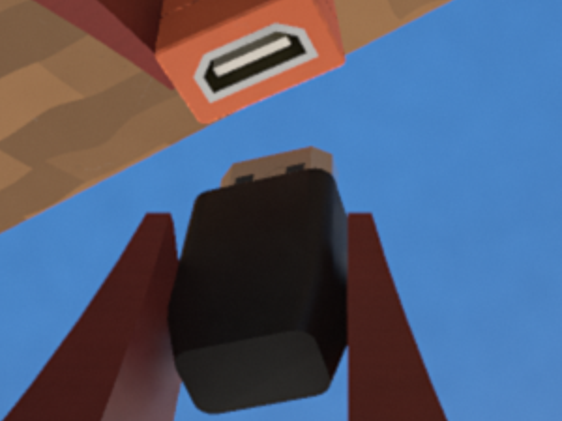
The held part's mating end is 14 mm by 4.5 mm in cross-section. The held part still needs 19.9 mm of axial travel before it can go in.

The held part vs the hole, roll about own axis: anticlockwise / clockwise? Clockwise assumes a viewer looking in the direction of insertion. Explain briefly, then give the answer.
Across its tip, its midline runs from (222, 180) to (333, 156)
Matched to the hole, that would run from (226, 187) to (330, 148)
So it's rolled about 9° clockwise
=> Clockwise
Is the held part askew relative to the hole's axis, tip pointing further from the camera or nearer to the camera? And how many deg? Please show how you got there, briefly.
If it were straight, the held part would be seen about 38° from end-on
It's seen about 34° from end-on
Its back end leans 38 - 34 = 4° nearer to the camera, so its tip points further from the camera
=> Further, 4°
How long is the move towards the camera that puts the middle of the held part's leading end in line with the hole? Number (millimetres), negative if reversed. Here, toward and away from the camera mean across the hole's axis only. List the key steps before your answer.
Tip at (277, 168), hole at (251, 59)
Gap along the axis ≈ 19.9 mm
Pushed straight in, it lands at (272, 81)
Its miss has a component of 22.2 px further from the camera
Scale that way ≈ 6.17 px/mm
Offset = 22.2 / 6.17 = 3.6 mm
=> +3.6
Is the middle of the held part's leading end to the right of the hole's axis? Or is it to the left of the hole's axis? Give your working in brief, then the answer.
Tip at (277, 168), hole at (251, 59)
Gap along the axis ≈ 19.9 mm
Pushed straight in, it lands at (272, 81)
Its miss has a component of 19.9 px to the right
Scale that way ≈ 7.26 px/mm
Offset = 19.9 / 7.26 = 2.7 mm
=> Right
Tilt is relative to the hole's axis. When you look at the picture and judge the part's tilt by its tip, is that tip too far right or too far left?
The tip is too far right.
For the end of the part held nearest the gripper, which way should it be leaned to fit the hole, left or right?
right
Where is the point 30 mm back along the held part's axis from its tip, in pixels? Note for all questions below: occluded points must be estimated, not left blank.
(255, 352)
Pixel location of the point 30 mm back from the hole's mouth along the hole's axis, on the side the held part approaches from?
(255, 200)
